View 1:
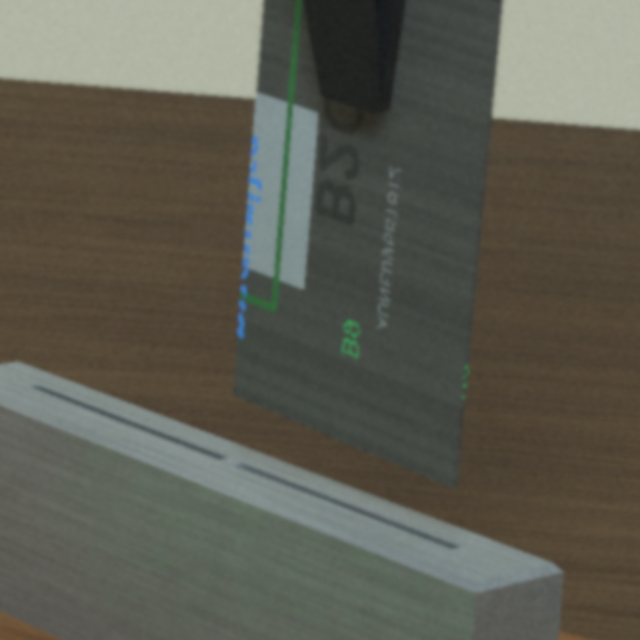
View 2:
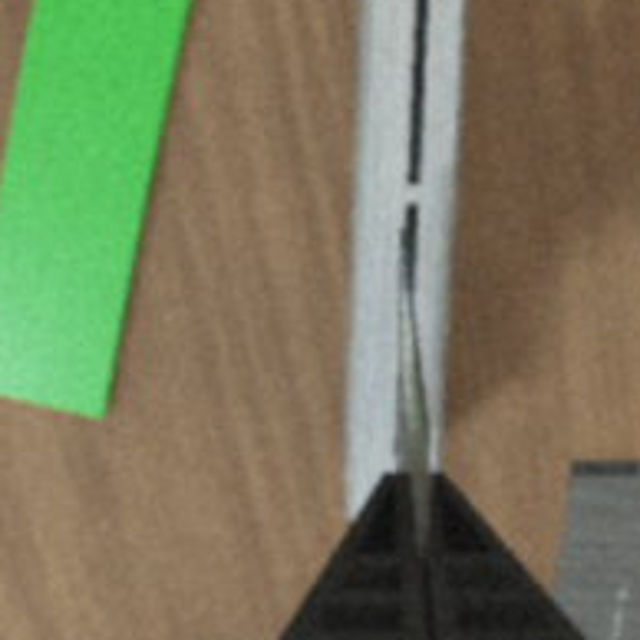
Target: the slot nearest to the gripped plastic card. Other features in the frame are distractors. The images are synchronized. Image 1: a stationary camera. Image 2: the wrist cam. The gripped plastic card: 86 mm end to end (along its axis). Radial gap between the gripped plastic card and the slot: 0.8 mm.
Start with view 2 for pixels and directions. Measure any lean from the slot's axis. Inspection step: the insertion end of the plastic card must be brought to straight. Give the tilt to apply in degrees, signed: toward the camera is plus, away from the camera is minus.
-2.9°
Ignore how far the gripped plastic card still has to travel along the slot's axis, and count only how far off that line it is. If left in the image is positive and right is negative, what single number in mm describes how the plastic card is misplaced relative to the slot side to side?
+2.3 mm
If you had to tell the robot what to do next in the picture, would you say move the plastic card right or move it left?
I'd say move it right.
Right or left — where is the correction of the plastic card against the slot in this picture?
Right
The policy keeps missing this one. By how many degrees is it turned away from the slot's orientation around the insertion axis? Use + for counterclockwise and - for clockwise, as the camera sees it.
2.1°
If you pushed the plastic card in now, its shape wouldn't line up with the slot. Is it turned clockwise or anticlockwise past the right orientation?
It's turned anticlockwise past it.
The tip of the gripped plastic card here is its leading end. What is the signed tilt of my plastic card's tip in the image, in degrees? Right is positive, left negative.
2.2°
